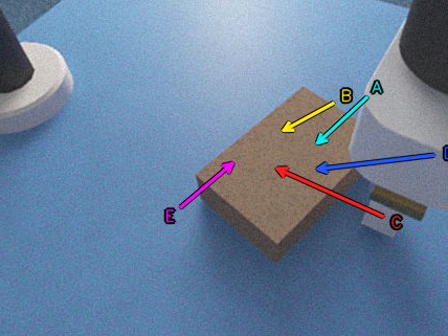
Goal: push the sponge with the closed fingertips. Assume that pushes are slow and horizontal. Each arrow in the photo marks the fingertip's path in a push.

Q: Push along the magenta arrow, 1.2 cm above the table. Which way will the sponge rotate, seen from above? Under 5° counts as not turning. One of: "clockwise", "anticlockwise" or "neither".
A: clockwise
